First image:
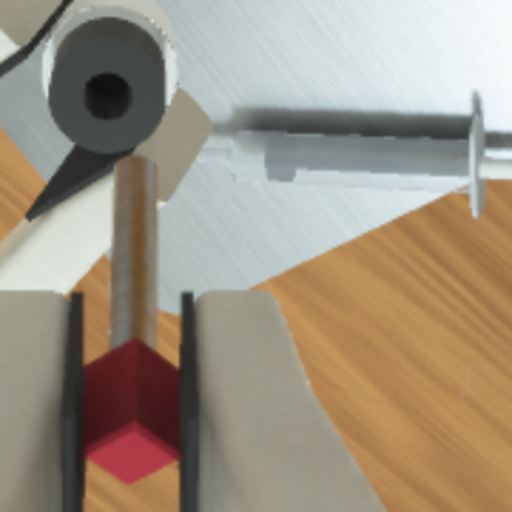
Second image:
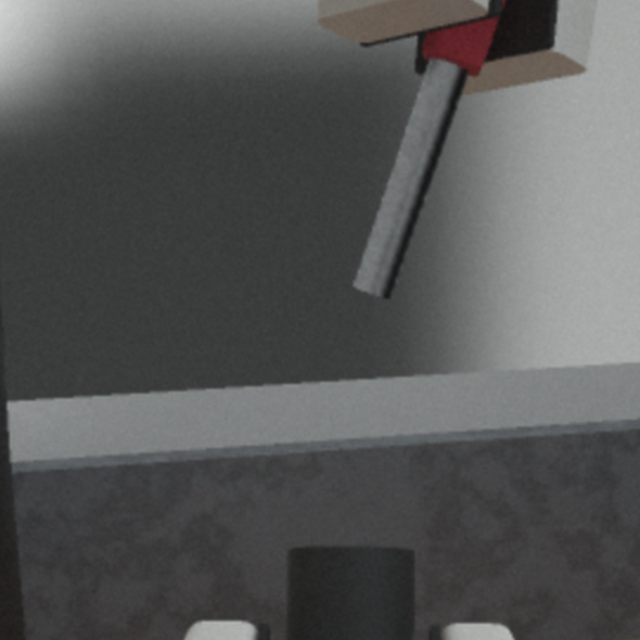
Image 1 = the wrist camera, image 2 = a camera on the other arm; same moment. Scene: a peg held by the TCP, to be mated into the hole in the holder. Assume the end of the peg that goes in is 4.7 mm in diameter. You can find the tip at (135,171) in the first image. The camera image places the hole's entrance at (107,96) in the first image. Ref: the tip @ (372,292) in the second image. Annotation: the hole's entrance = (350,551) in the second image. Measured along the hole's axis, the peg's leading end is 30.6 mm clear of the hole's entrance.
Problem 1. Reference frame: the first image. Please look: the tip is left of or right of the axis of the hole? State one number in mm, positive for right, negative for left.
3.6
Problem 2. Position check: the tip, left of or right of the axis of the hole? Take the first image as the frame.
right
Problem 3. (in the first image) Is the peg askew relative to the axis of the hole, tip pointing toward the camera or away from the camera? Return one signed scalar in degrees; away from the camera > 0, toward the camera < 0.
-26
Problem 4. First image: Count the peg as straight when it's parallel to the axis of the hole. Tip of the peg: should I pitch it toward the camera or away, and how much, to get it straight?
Away, 26°
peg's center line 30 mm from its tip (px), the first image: (132,393)
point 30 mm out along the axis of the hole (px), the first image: (101,172)
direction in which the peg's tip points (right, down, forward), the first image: [-0.01, -0.72, 0.69]
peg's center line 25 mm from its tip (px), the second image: (445,79)
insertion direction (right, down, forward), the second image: [-0.01, 1.00, -0.06]
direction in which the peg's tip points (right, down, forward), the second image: [-0.33, 0.91, 0.24]
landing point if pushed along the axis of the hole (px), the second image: (369,553)
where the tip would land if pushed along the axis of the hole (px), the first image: (137,94)
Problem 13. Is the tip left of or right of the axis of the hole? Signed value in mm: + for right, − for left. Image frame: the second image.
2.2
